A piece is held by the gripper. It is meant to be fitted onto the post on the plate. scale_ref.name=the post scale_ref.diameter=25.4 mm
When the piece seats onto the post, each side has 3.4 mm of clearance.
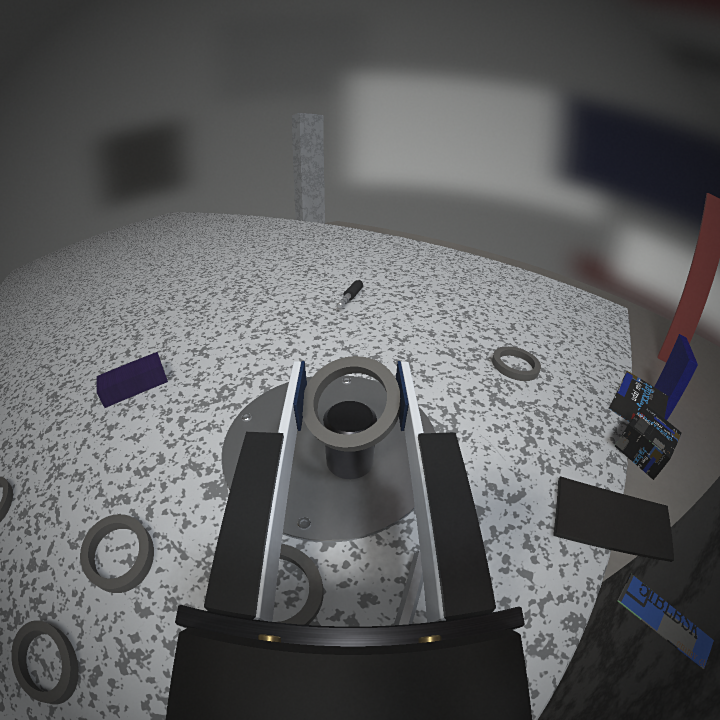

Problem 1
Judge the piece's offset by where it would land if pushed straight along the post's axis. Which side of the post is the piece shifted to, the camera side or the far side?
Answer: The camera side, 3.2 mm.
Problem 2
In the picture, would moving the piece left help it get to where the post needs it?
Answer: Yes
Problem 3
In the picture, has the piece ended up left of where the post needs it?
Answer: No
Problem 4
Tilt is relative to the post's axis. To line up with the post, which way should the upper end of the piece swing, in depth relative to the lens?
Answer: Away from the lens
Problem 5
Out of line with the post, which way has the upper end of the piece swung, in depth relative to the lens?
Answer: Toward the lens
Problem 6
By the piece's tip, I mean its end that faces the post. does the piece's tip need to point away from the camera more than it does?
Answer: no
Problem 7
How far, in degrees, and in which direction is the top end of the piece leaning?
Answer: 12° to the left
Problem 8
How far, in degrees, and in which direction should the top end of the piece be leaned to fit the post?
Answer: 12° to the right
